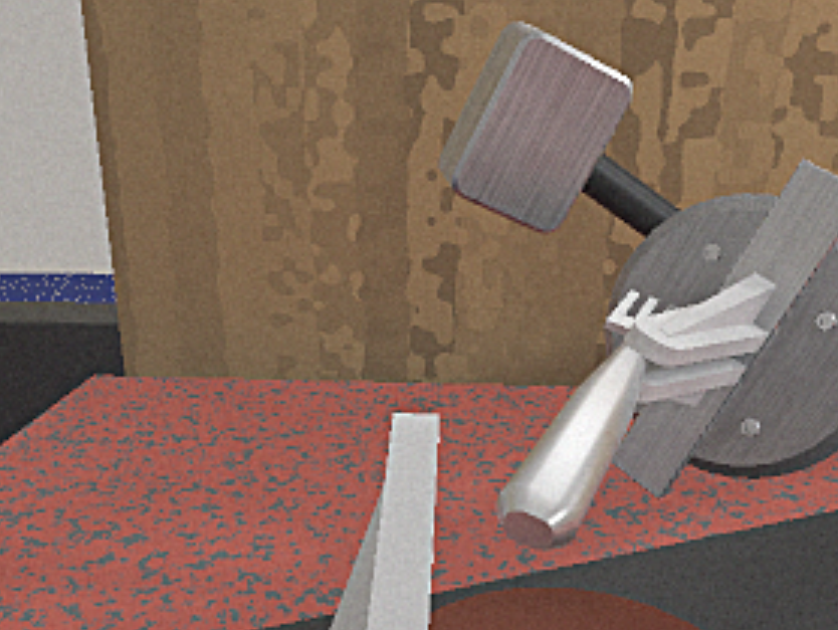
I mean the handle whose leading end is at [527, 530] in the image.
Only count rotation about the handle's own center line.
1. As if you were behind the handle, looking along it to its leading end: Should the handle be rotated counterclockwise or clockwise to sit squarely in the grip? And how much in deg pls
counterclockwise, 9.7 degrees
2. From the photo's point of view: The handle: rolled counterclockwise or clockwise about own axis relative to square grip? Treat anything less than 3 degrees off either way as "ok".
counterclockwise
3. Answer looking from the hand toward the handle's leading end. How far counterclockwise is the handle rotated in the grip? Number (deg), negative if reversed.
-9.7
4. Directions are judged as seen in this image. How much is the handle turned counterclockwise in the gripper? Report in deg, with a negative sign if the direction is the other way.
9.7
